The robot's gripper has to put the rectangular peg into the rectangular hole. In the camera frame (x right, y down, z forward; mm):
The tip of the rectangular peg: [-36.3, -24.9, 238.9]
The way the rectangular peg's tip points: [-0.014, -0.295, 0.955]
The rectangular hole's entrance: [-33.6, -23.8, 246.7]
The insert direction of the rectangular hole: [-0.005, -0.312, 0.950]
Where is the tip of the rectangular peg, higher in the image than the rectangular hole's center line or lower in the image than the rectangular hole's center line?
Higher

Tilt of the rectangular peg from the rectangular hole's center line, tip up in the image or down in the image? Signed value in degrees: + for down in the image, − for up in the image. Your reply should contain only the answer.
1.0

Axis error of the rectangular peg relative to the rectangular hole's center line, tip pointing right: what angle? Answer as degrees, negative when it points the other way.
-0.5

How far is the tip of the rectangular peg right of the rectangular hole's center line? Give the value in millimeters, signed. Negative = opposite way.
-3
